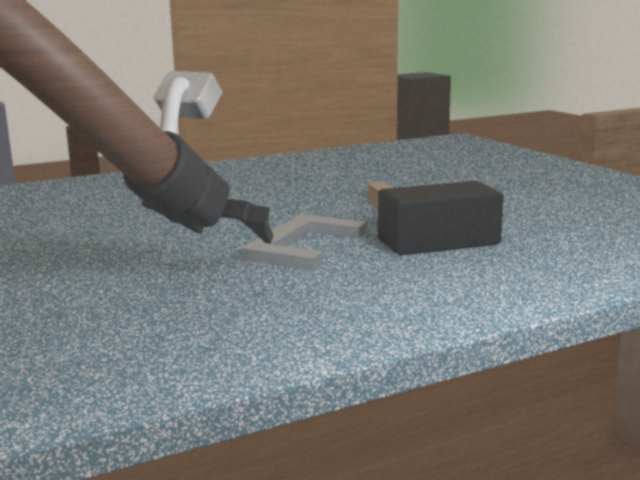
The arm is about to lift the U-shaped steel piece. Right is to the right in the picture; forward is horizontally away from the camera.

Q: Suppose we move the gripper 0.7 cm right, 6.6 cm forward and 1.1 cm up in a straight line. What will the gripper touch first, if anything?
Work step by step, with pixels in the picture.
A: Path of the gripper's tip: (234, 234) to (246, 205)
Height above the table: 3.2 cm to 4.3 cm
Nothing is in the way.
Answer: Nothing
